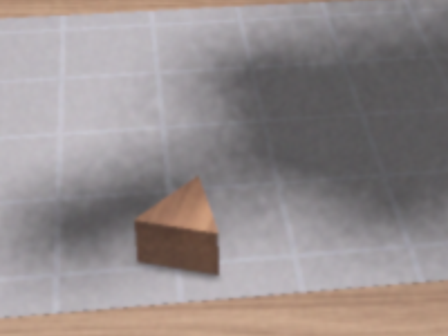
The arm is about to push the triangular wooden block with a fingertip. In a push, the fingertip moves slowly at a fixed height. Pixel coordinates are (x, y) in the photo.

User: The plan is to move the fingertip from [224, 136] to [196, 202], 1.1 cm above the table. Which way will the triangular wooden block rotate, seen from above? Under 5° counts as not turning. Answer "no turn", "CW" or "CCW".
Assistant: no turn
